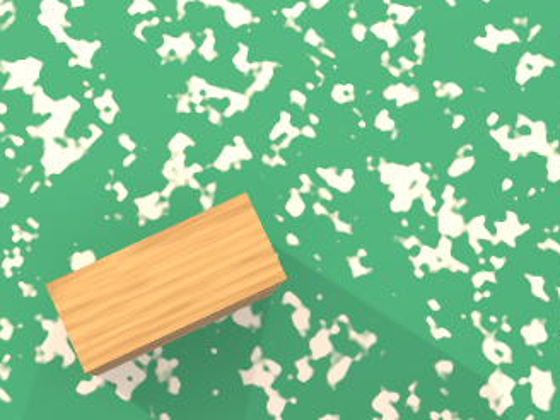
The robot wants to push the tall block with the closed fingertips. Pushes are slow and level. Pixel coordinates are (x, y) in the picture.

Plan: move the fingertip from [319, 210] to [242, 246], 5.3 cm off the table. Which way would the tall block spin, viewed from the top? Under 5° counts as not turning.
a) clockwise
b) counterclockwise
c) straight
c
